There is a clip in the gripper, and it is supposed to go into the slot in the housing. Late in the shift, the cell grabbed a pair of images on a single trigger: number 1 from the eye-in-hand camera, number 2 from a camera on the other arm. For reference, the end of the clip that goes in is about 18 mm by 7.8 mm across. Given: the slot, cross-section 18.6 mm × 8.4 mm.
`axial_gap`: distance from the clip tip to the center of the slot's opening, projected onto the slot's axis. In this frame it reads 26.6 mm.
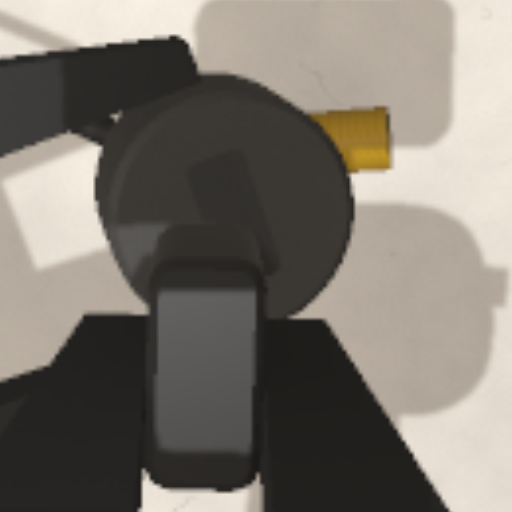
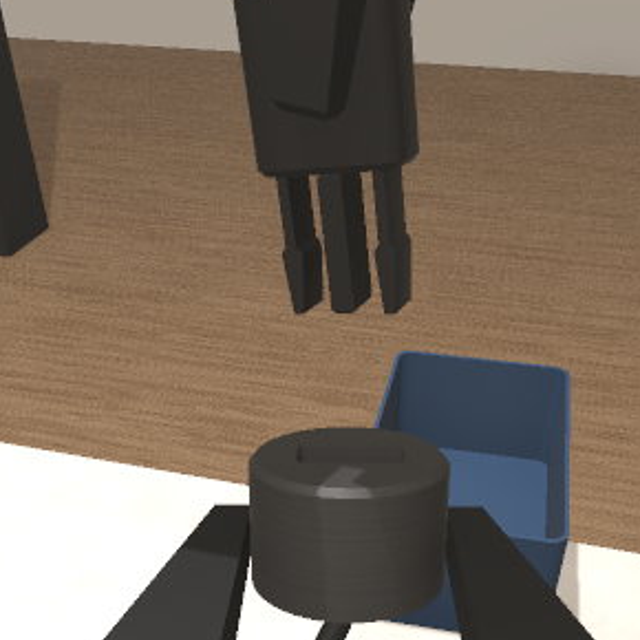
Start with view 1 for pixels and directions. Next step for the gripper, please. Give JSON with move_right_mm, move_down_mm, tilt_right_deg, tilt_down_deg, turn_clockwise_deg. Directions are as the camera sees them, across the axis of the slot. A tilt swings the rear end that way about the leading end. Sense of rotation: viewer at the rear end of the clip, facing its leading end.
{"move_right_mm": 8.2, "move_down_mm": -2.8, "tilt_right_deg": 8, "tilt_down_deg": 4, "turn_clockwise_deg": -22}
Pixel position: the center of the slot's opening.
(234, 219)
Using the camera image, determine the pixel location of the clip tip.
(203, 290)
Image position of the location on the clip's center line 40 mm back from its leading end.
(204, 370)
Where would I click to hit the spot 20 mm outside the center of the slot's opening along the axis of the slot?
(261, 252)
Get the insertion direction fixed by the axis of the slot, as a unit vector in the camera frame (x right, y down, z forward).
[-0.14, -0.22, 0.97]
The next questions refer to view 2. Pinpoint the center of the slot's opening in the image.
(351, 454)
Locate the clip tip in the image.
(352, 306)
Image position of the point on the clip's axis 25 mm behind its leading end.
(334, 129)
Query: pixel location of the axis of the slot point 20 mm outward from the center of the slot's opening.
(352, 338)
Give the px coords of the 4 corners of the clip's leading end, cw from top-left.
(293, 314), (313, 299), (411, 298), (395, 314)
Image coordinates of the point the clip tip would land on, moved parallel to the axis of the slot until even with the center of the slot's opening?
(350, 472)
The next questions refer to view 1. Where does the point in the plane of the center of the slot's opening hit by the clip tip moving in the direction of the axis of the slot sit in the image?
(174, 241)
